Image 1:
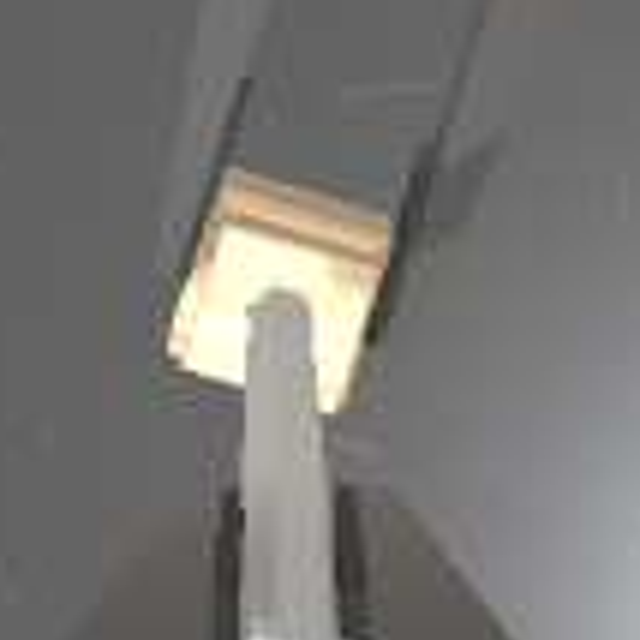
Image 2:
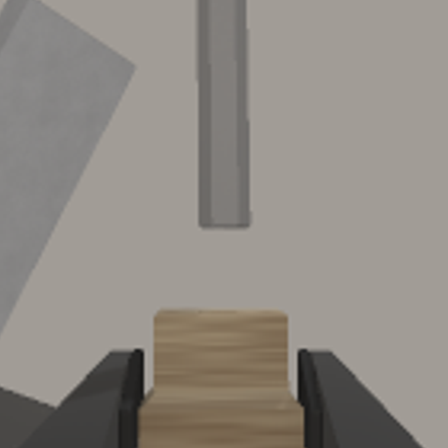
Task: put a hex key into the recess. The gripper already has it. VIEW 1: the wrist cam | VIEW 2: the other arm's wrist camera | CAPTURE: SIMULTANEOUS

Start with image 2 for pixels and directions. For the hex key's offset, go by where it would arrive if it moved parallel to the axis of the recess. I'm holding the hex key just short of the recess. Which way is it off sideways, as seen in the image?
Right.
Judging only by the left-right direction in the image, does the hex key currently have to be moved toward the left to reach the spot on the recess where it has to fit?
Yes
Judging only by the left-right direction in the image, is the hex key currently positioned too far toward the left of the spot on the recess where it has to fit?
No
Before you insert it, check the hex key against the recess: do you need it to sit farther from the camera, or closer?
Farther
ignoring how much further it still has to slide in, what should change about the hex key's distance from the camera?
make it farther
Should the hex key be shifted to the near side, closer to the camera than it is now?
No
